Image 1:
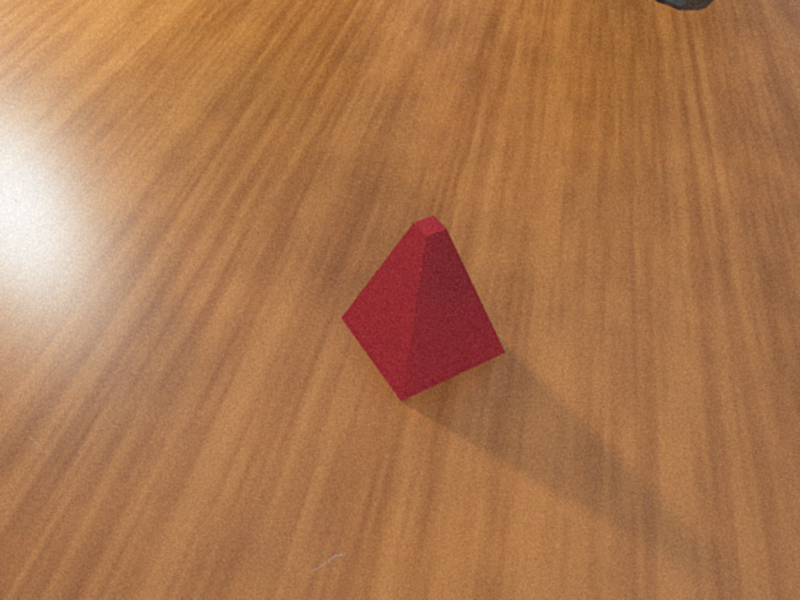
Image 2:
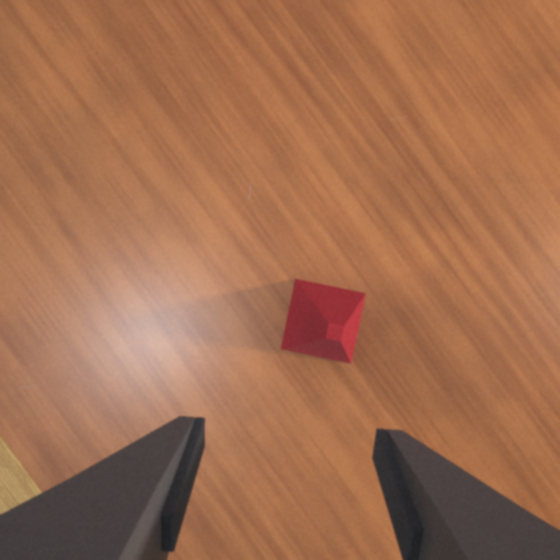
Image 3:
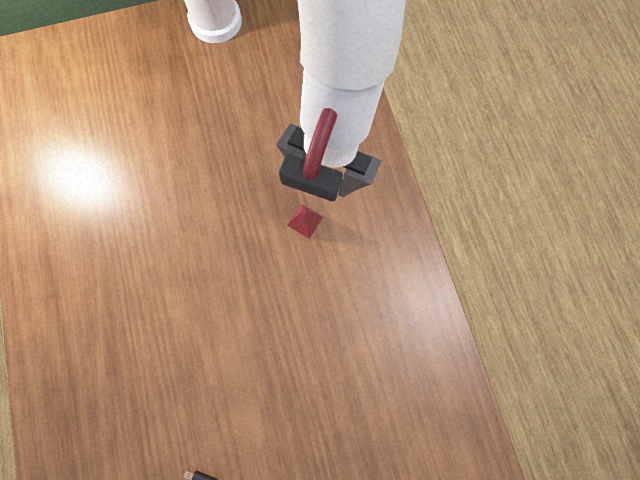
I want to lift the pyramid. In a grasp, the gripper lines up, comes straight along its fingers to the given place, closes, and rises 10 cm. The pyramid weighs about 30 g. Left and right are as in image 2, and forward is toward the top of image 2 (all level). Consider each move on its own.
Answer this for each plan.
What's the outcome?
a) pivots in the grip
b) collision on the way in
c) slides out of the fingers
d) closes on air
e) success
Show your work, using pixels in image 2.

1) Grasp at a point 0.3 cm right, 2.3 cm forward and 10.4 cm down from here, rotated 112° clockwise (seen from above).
Open fingertips: (272, 353) and (309, 276)
Their height above the table: 2.4 cm
Way in: clear.
Between the pads: nothing. They close 0.1 cm to the side of it.
Answer: d

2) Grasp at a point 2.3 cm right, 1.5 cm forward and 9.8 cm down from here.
Open fingertips: (285, 328) and (373, 334)
Their height above the table: 2.9 cm
Way in: clear.
The fingers overlap it by 2.0 cm from their tips.
Width at the pads: 2.1 cm
Once gripped, the pads press on it about 20° from head-on.
Weight: about 30 g
Center of mass: (326, 323)
The pads can hold that.
Answer: e

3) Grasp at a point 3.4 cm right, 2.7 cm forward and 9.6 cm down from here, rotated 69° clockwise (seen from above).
Open fingertips: (338, 266) and (365, 350)
Their height above the table: 3.1 cm
Way in: clear.
The fingers overlap it by 2.0 cm from their tips.
They meet a corner or a slope.
That's too steep for friction to hold.
Answer: c

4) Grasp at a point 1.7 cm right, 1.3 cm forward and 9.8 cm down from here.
Open fingertips: (274, 332) and (361, 338)
Their height above the table: 2.9 cm
Way in: clear.
The fingers overlap it by 1.8 cm from their tips.
Width at the pads: 2.2 cm
Once gripped, the pads press on it about 20° from head-on.
Weight: about 30 g
Center of mass: (326, 323)
The pads can hold that.
Answer: e

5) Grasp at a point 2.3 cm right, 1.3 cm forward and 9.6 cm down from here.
Open fingertips: (286, 334) and (374, 340)
Their height above the table: 3.2 cm
Way in: clear.
The fingers overlap it by 1.6 cm from their tips.
Width at the pads: 1.9 cm
Once gripped, the pads press on it about 20° from head-on.
Weight: about 30 g
Center of mass: (326, 323)
The pads can hold that.
Answer: e
